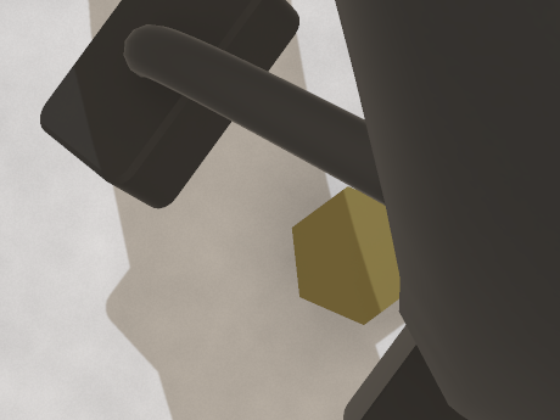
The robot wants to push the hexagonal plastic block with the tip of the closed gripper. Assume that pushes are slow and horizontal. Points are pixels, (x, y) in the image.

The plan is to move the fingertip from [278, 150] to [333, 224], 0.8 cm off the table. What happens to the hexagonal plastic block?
It slides along with almost no turn.
